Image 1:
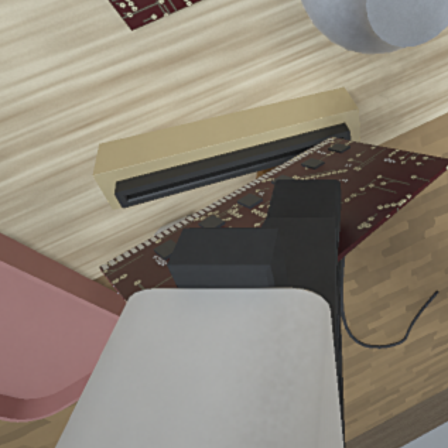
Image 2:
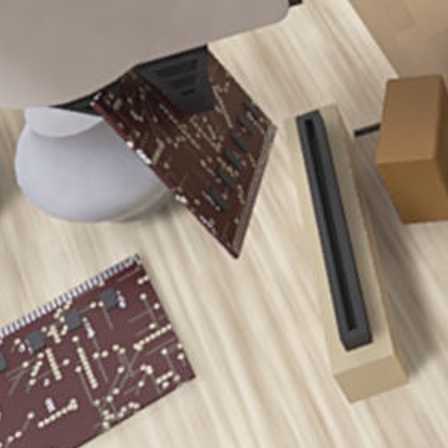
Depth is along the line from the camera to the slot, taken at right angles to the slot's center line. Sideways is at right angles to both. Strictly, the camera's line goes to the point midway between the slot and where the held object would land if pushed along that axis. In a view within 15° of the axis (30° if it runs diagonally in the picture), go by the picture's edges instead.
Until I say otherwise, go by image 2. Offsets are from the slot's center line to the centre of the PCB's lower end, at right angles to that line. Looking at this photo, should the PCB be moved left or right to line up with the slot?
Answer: It should be moved right.
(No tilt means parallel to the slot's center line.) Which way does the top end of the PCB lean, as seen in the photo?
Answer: Left
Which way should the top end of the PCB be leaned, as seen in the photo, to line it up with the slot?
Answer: Right
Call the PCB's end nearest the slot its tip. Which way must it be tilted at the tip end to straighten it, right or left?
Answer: left
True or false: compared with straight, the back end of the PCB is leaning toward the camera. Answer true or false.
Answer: false
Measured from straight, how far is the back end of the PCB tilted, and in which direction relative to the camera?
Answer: 32°, away from the camera
